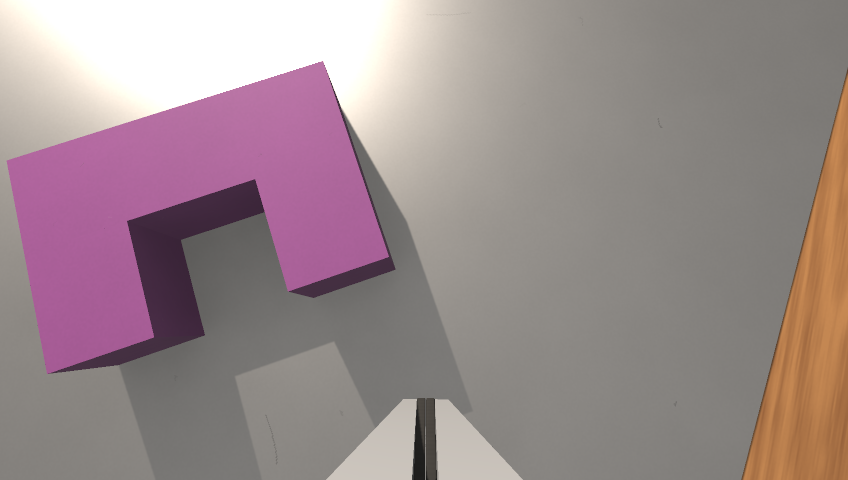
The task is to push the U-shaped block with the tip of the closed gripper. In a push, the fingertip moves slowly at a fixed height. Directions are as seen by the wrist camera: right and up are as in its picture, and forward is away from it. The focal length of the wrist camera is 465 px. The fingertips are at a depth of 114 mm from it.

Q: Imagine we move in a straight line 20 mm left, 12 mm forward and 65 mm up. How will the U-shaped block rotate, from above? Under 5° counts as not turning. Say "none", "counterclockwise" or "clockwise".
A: counterclockwise

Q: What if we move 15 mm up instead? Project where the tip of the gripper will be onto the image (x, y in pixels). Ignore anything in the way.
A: (425, 351)

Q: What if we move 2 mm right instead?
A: (434, 413)
